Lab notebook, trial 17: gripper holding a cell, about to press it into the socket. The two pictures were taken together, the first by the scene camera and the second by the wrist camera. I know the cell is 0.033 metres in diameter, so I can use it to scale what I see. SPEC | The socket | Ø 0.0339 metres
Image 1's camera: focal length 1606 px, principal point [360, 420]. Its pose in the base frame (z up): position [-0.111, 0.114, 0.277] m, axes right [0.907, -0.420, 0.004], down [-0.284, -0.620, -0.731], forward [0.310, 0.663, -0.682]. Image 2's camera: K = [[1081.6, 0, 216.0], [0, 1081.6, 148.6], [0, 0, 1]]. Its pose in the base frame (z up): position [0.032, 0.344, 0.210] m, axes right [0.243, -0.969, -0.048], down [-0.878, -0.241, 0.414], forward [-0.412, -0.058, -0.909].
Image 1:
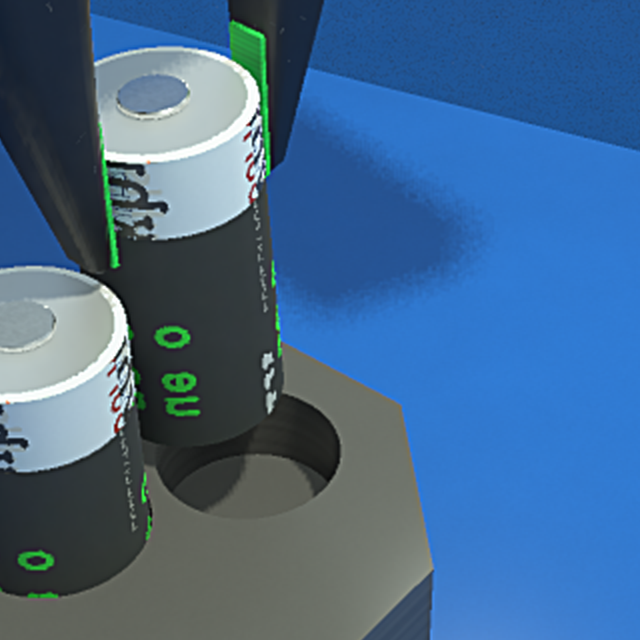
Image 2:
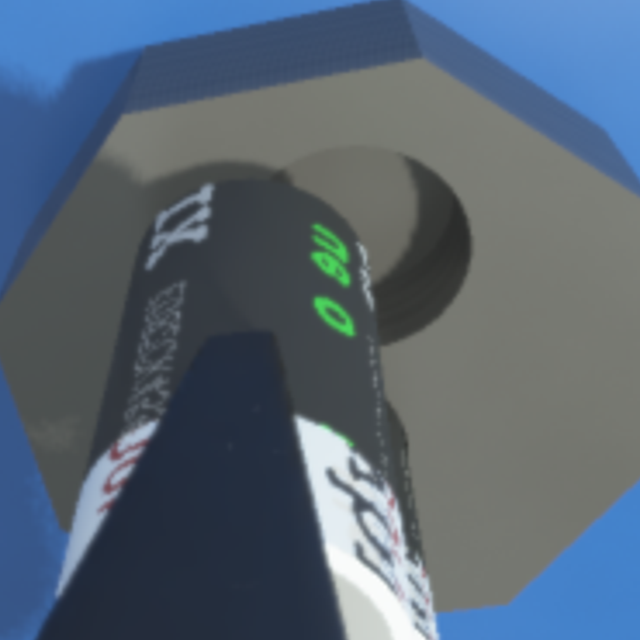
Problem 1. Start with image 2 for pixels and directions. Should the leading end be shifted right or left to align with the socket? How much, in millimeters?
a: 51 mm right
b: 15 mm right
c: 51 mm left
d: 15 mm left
b
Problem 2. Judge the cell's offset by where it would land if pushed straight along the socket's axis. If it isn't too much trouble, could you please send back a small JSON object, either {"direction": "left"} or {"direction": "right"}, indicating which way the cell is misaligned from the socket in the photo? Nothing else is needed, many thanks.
{"direction": "left"}
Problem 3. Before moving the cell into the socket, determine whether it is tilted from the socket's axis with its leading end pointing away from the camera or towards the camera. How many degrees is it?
2° towards
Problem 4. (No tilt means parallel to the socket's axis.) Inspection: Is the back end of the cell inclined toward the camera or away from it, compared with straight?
The back end is inclined 2° away from the camera.
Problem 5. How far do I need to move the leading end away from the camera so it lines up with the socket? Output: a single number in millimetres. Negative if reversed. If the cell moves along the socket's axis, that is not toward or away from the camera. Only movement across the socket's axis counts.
0
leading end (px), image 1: [194, 385]
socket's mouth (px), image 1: [248, 451]
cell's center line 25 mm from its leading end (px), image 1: [179, 278]
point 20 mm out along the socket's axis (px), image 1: [243, 368]
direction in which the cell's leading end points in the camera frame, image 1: [0.03, 0.72, 0.69]
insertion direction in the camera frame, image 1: [0.00, 0.73, 0.68]
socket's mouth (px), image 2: [353, 252]
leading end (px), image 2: [251, 281]
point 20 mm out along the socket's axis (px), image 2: [363, 331]
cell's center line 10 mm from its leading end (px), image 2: [249, 323]
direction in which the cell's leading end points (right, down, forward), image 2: [0.06, -0.45, 0.89]
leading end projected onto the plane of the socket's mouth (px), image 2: [252, 257]
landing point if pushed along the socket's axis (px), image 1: [197, 411]
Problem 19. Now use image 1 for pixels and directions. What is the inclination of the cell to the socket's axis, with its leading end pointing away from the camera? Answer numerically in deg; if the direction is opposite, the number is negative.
1
